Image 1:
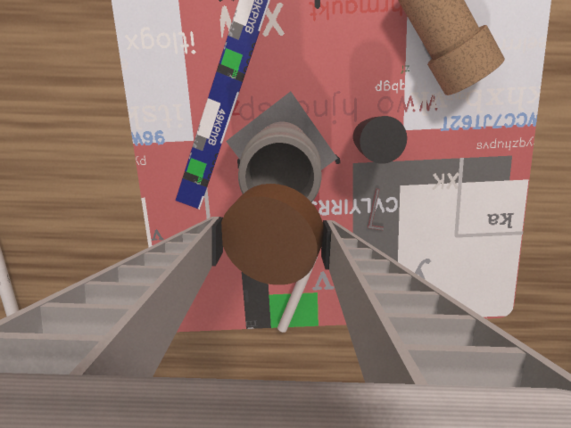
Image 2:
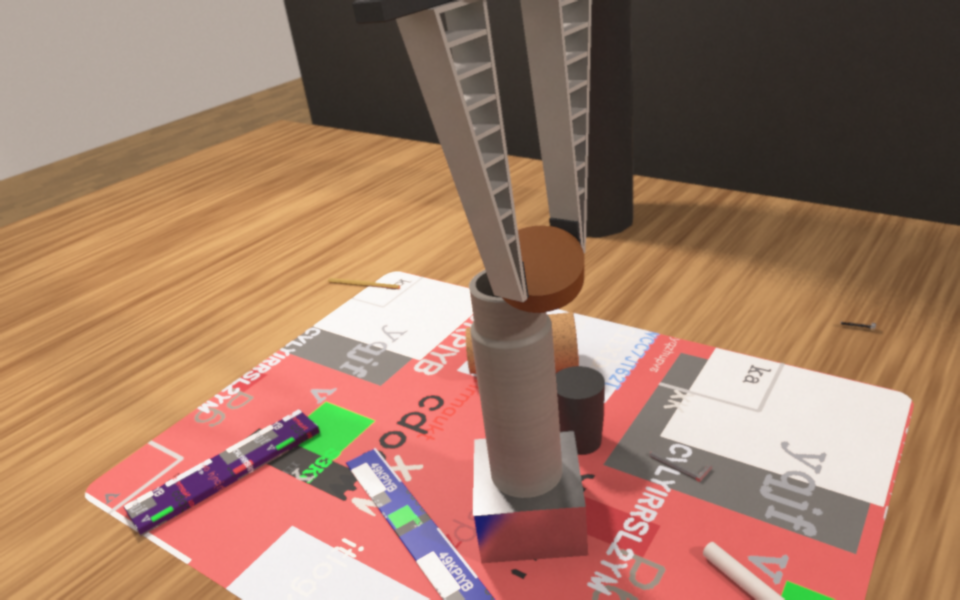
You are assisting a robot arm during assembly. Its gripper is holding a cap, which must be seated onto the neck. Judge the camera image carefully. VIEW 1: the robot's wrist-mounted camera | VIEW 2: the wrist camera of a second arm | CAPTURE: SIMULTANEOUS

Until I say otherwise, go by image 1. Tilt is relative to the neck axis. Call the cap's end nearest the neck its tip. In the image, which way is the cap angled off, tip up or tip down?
Tip up
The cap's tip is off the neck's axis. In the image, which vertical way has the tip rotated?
Up
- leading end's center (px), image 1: [277, 227]
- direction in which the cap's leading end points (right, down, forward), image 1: [0.30, -0.45, 0.84]
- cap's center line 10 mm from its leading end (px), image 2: [538, 261]
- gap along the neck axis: 6.7 mm
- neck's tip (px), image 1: [279, 177]
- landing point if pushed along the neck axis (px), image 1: [277, 222]
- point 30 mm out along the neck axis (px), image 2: [499, 217]
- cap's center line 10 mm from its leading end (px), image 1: [268, 241]
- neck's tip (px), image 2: [506, 281]
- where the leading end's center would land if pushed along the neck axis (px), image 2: [540, 291]
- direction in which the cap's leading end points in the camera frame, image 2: [0.11, 0.61, 0.79]
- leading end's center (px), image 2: [539, 277]
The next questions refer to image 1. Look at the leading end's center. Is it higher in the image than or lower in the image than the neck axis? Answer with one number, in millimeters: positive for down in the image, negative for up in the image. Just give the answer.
18.1
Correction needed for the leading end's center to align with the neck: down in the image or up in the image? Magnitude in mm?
up, 18.1 mm
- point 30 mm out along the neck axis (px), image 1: [278, 193]
